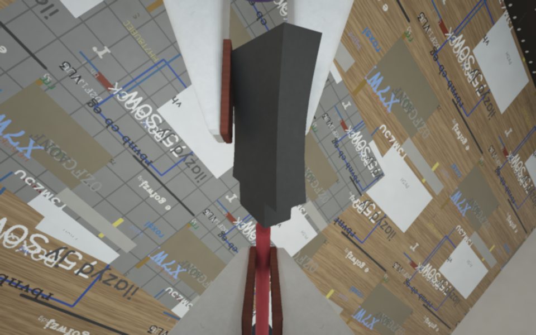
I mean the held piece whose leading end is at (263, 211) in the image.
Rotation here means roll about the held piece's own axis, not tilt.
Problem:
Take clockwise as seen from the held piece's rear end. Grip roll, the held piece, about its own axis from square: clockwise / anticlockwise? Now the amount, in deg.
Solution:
29 degrees anticlockwise
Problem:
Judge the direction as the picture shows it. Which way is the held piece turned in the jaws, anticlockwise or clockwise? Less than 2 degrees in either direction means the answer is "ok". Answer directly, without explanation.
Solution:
anticlockwise
